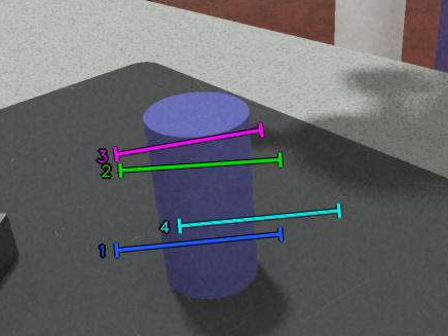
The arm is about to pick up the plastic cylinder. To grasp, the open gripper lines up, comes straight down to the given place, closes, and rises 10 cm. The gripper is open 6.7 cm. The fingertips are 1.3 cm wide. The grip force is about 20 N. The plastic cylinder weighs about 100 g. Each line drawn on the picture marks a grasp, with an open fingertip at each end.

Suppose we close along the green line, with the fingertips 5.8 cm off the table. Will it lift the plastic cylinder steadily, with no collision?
Yes.
